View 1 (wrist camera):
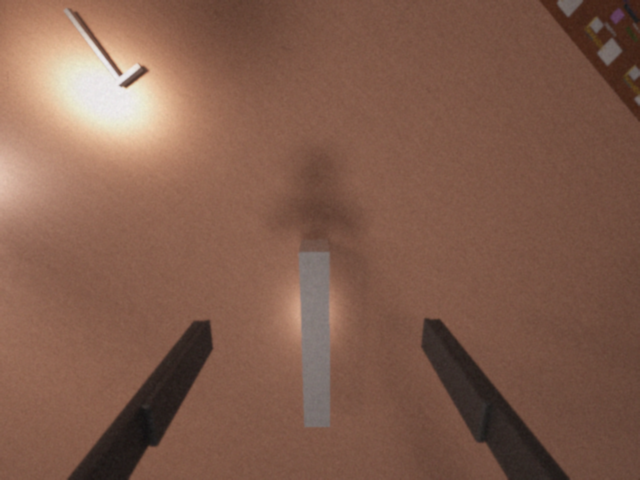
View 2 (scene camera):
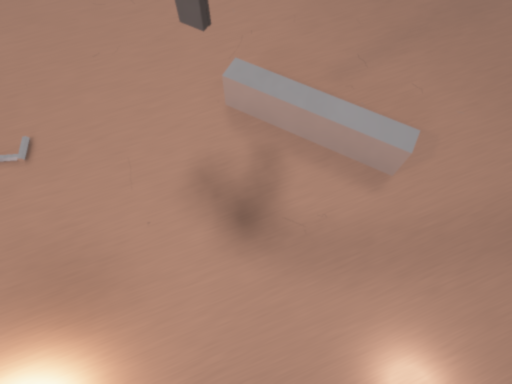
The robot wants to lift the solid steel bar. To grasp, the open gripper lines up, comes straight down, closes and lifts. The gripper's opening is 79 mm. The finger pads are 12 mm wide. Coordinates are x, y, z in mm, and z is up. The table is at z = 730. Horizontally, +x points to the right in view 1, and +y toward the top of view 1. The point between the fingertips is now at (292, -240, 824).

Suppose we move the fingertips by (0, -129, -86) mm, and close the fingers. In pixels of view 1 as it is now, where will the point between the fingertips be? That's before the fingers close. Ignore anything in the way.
(317, 416)

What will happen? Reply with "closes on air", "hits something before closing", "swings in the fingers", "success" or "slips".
closes on air

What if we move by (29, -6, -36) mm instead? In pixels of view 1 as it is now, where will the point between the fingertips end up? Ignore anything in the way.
(374, 302)

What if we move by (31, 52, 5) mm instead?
(415, 194)
